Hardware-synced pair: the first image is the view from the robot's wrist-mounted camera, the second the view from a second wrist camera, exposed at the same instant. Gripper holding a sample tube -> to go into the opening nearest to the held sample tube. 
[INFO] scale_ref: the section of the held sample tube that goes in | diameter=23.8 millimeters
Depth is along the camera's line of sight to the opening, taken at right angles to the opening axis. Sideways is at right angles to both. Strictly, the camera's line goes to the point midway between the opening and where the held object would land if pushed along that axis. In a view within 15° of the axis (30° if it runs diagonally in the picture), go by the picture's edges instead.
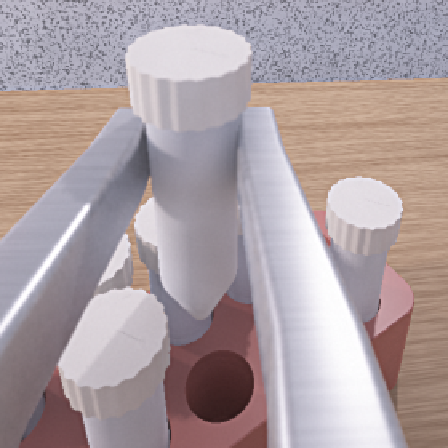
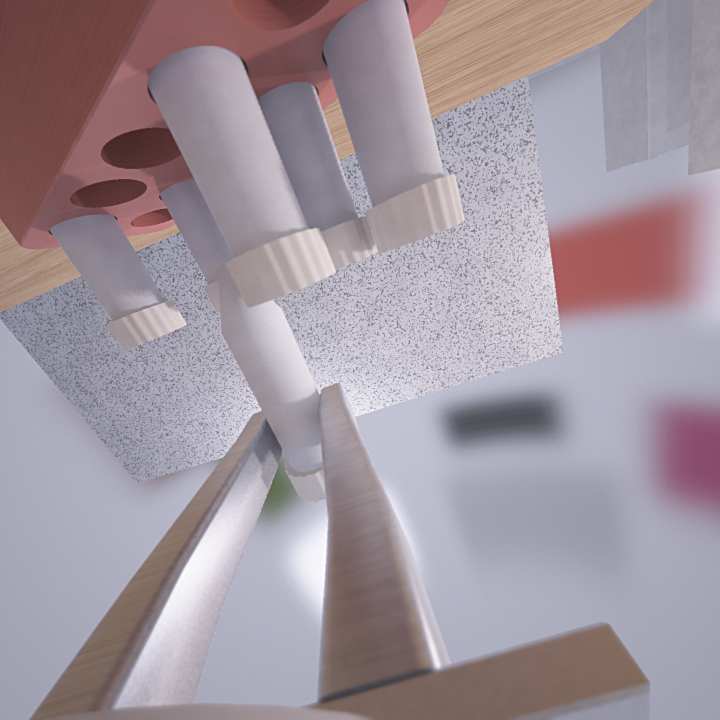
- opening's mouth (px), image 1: [220, 384]
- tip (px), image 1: [201, 311]
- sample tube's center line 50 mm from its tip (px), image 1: [196, 199]
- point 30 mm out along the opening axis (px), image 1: [218, 329]
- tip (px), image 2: [225, 265]
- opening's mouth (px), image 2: [147, 150]
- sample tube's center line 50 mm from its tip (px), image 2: [283, 385]
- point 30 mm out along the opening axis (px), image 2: [198, 245]
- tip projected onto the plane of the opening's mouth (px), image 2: [162, 143]
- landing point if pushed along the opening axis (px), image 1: [204, 384]

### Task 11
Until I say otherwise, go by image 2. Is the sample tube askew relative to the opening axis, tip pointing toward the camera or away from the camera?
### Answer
away

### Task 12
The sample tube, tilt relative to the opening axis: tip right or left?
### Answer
right

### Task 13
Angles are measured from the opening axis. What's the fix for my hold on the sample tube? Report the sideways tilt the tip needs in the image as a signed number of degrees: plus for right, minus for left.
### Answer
-1.5°

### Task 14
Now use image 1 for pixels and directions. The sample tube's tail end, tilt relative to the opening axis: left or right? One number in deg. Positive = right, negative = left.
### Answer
+0.3

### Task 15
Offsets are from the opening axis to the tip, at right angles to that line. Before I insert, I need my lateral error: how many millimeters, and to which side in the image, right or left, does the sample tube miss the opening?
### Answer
5.6 mm, left
